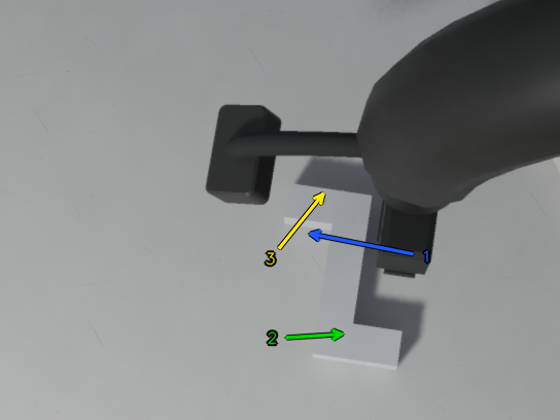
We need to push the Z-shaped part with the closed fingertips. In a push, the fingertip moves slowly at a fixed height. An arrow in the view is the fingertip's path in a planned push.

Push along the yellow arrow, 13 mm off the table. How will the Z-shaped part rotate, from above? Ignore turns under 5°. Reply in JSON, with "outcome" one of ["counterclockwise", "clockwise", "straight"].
{"outcome": "clockwise"}

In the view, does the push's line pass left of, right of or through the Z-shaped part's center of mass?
Left of it

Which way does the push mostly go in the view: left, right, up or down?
up

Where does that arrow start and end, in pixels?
From (279, 247) to (322, 194)
